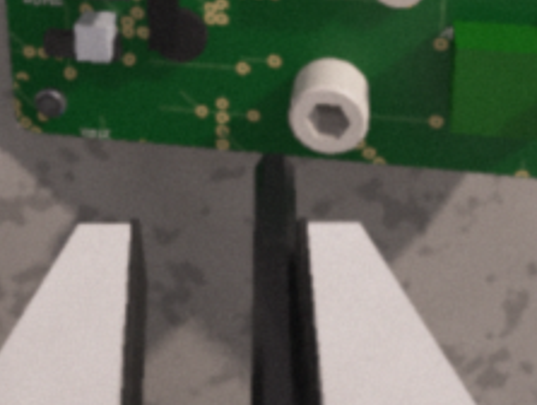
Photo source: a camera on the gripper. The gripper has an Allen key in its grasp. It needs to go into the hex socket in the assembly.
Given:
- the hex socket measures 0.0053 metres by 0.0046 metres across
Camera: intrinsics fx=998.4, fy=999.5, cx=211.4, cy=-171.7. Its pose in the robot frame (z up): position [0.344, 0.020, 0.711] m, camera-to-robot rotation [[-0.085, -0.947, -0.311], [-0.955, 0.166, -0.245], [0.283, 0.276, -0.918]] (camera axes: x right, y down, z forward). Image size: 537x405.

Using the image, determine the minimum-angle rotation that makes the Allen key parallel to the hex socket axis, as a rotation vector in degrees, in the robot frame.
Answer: [-7, 2, -1]
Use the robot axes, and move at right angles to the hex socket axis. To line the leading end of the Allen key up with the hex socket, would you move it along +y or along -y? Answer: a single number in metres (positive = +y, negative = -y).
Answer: -0.0051
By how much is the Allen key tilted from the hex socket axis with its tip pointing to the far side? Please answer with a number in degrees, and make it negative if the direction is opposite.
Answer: -1.4
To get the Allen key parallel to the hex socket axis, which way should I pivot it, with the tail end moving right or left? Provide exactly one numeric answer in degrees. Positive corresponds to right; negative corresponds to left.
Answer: -7.0
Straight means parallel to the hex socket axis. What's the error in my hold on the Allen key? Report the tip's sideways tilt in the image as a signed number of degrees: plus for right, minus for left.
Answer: -7.0°
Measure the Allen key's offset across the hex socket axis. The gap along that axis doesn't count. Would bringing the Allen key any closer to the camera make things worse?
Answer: No
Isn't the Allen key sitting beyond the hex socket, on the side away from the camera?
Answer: Yes
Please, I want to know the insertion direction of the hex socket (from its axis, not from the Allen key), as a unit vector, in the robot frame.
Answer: [-0.03, -0.44, -0.90]
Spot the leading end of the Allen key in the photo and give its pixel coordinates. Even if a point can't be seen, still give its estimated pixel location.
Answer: (274, 166)
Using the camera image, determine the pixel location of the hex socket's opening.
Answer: (327, 121)
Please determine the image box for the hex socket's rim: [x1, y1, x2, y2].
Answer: [306, 103, 349, 139]
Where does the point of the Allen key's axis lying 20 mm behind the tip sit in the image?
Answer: (276, 306)
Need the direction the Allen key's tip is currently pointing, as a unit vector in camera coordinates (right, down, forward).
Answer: [0.05, -0.33, 0.94]
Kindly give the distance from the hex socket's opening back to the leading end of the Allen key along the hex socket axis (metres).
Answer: 0.0063
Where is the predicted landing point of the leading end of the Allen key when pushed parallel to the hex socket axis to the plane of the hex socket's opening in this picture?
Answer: (280, 133)
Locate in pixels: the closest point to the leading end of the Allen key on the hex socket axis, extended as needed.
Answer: (324, 154)
